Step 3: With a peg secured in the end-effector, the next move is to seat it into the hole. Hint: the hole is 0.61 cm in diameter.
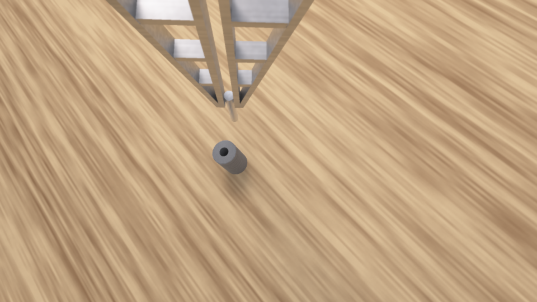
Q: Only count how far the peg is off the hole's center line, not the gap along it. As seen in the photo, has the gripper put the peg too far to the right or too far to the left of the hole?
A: It has put it too far to the right.
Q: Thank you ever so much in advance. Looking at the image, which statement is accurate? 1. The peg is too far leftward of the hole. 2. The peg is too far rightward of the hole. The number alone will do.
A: 2
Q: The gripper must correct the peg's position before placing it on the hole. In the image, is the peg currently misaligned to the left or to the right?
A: To the right
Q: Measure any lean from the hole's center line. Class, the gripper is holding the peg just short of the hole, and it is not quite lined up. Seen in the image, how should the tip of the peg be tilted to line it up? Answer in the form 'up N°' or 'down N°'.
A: down 14°
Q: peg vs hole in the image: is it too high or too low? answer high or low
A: high
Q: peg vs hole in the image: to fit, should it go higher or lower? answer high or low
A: low
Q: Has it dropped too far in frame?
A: No
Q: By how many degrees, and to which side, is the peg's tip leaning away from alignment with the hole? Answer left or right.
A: 16 degrees, left
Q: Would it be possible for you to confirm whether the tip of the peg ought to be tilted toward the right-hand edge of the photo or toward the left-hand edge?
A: It ought to be tilted toward the right-hand edge.
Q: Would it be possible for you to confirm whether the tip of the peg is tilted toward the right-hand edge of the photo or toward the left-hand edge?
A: It is tilted toward the left-hand edge.
